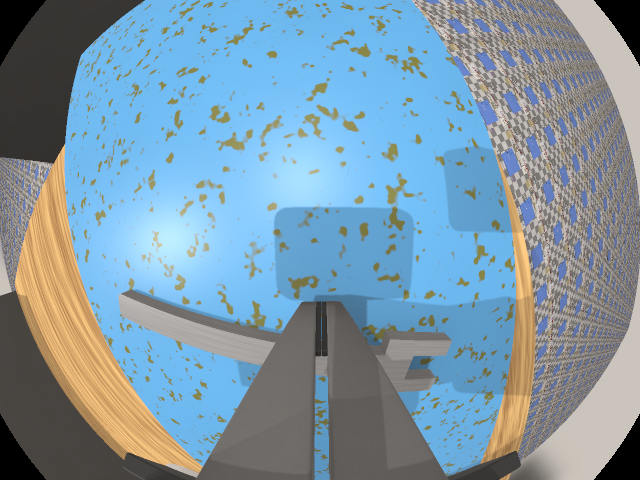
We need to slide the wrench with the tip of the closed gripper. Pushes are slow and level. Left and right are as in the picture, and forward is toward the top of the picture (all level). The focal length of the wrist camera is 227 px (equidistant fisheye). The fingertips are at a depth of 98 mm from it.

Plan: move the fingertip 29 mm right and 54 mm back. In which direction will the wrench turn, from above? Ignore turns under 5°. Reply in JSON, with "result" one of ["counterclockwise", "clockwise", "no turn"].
{"result": "clockwise"}
